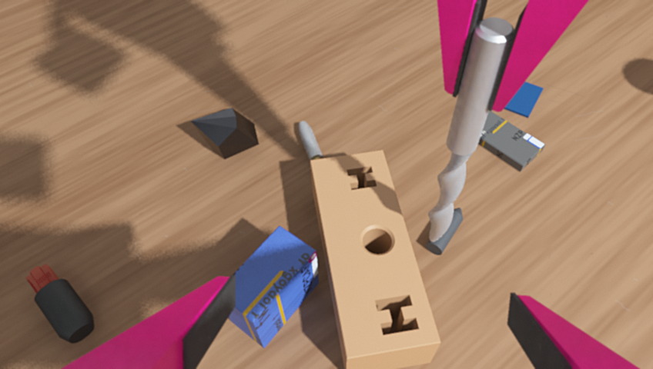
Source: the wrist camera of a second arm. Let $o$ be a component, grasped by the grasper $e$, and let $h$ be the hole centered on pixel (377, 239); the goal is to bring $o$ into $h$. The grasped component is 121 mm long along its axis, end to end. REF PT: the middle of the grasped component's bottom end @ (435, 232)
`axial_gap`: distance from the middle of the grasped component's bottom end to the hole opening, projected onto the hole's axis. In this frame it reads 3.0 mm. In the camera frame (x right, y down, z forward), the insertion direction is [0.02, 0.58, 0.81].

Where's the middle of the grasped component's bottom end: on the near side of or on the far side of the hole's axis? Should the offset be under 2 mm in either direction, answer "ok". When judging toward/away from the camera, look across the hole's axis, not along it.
far side

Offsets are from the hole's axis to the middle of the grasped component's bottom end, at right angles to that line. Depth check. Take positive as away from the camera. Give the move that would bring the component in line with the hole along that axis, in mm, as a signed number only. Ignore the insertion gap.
-10.0

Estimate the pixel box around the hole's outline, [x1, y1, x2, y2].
[362, 227, 392, 253]

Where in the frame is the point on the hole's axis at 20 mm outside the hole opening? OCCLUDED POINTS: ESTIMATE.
(380, 218)

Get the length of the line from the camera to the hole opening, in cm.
24.6 cm

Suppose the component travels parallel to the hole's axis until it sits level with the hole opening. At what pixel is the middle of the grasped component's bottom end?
(434, 235)
